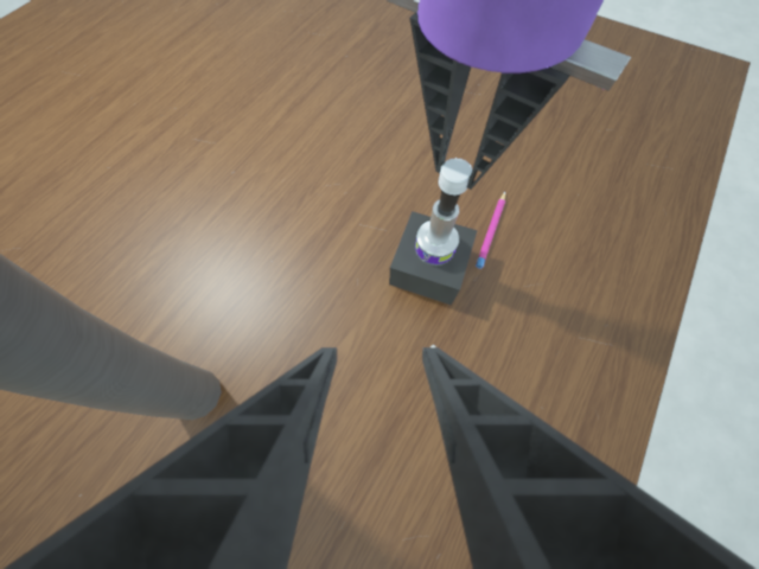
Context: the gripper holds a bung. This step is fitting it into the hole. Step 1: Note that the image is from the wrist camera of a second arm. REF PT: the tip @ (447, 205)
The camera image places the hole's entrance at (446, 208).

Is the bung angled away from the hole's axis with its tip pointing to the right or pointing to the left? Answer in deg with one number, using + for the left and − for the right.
-0.3
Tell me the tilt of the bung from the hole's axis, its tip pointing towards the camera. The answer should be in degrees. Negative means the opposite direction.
-0.3
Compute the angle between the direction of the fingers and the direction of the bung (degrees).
0.4
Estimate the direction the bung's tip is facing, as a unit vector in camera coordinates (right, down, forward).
[0.01, 0.38, 0.92]
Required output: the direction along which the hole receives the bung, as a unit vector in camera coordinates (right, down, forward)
[0.01, 0.38, 0.92]
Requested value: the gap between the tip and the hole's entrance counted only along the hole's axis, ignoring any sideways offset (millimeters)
5.3
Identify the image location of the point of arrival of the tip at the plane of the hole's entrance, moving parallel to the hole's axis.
(446, 208)
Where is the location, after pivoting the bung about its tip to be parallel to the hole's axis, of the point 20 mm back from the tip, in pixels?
(451, 190)
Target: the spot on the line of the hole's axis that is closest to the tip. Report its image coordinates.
(447, 205)
